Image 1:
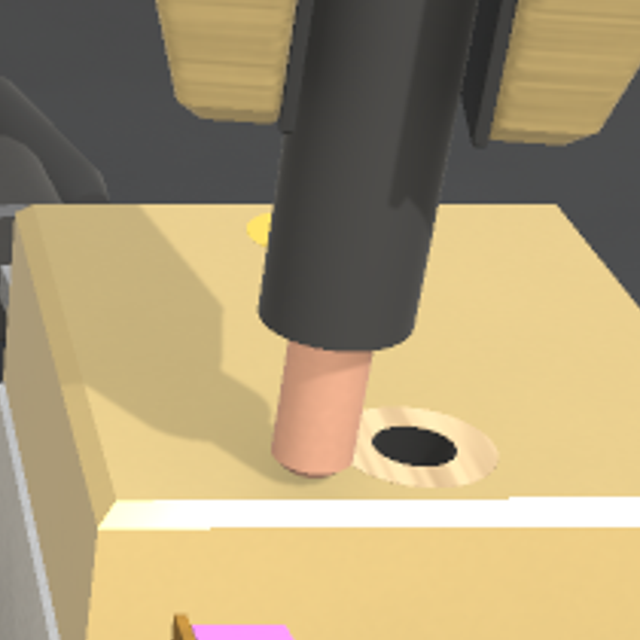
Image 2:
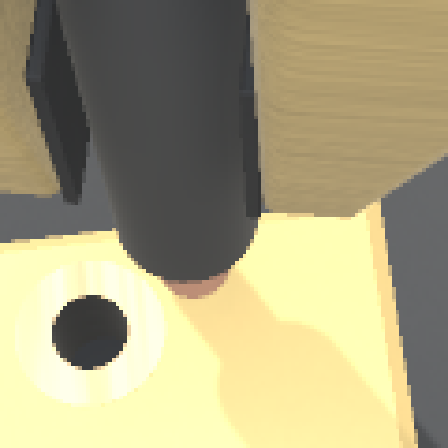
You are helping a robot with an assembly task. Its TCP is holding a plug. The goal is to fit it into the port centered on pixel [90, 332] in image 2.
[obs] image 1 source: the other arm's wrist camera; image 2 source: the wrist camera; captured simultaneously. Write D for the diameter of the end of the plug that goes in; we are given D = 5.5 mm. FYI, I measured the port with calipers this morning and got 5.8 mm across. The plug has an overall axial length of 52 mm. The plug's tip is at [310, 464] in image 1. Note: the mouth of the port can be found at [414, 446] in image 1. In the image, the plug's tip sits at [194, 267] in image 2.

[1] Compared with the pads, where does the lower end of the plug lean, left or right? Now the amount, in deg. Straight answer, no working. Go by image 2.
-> 0°

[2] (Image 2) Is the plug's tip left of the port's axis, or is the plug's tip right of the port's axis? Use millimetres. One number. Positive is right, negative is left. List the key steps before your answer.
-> Lower end at [194, 267], port at [90, 332]
Gap along the axis ≈ 0.9 mm
Pushed straight in, it lands at [195, 271]
Its miss has a component of 116.8 px right
Scale that way ≈ 13.28 px/mm
Offset = 116.8 / 13.28 = 8.8 mm
So: +8.8

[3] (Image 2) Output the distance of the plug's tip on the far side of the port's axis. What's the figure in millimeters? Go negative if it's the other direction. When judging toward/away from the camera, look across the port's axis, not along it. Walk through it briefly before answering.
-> Image 2: lower end at [194, 267], port at [90, 332]
Image 1: lower end at [310, 464], port at [414, 446]
Let g be the gap along the axis, d the offset away from image 2's camera, and s the offset to the right in image 2
s ≈ 8.8 mm
In image 2 it looks 1.8 mm out along the axis: 0.32 g + 0.94 d - 0.11 s = 1.8
In image 1 it looks -2.3 mm out along the axis: 0.88 g - 0.41 d - 0.23 s = -2.3
Solving: g = 0.9 mm, d = 2.6 mm
So: +2.6

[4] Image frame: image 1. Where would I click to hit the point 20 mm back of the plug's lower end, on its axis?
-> [358, 185]

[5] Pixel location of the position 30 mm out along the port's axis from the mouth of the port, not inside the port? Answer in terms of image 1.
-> [501, 20]

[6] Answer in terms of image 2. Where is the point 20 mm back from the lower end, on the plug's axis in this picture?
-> [179, 164]

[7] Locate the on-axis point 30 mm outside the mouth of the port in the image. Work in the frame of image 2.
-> [34, 179]

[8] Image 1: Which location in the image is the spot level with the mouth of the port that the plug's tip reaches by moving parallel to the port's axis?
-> [308, 475]

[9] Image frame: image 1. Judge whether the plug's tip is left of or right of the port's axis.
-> Left

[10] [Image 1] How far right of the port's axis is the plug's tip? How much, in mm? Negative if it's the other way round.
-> -6.6
